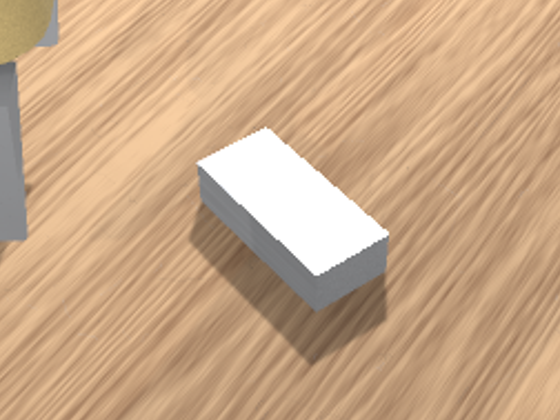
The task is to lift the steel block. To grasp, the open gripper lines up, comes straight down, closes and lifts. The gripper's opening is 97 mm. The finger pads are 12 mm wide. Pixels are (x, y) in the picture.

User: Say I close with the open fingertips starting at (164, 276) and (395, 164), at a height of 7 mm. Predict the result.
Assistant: It's held firmly, and lifts cleanly.
